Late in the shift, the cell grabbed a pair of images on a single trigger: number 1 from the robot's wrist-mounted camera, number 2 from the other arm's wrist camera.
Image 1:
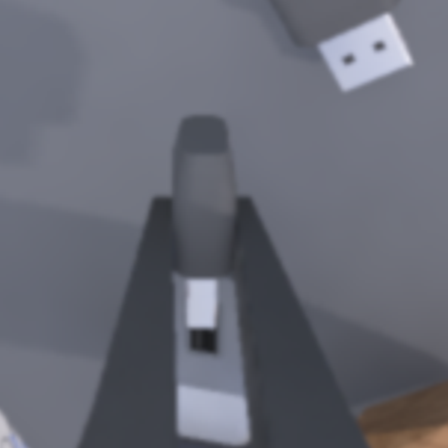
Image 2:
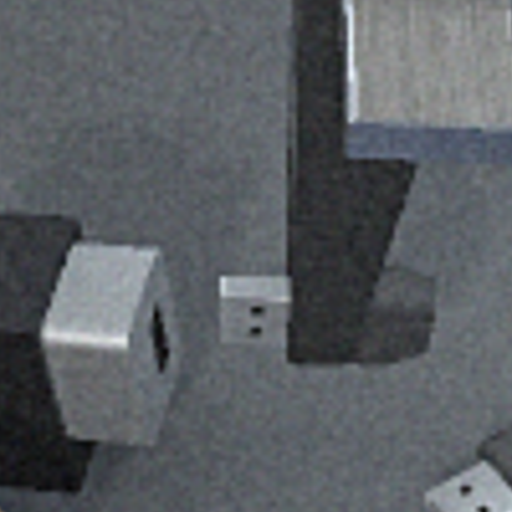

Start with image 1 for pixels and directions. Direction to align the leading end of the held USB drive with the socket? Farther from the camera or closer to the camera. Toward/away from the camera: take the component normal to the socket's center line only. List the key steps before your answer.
Image 1: tip at (199, 307), socket at (204, 326)
Image 2: tip at (220, 309), socket at (159, 340)
Let g be the gap along the axis, d the offset away from image 1's camera, and s the offset to the right in image 1
s ≈ -1.9 mm
In image 1 it looks 2.8 mm out along the axis: 0.69 g + 0.72 d + 0.01 s = 2.8
In image 2 it looks 9.2 mm out along the axis: 0.96 g + 0.15 d - 0.22 s = 9.2
Solving: g = 10.0 mm, d = -5.7 mm
Answer: farther
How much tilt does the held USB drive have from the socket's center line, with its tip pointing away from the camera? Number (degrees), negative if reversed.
-6
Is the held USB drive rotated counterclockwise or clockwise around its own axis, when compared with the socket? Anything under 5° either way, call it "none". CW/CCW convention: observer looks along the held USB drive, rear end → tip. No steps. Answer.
none
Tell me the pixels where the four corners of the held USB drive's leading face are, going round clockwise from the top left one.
(185, 286), (211, 286), (214, 328), (187, 328)
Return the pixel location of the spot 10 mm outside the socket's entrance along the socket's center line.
(218, 290)
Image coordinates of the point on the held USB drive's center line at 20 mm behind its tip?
(202, 209)
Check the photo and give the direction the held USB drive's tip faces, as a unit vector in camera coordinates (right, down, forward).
[0.02, 0.85, 0.53]
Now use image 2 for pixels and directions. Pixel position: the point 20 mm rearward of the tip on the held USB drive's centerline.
(344, 313)
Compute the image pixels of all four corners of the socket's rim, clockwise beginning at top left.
(158, 302), (168, 354), (161, 378), (150, 326)
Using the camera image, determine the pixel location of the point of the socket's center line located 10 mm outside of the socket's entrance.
(219, 346)
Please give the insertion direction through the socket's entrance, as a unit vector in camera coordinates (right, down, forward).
[-0.99, -0.11, 0.02]
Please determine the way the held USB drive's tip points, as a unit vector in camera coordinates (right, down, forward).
[-0.97, -0.01, -0.25]
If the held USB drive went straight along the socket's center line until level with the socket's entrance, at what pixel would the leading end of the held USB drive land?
(160, 304)
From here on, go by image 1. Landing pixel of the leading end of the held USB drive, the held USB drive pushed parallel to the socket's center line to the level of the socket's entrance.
(185, 343)
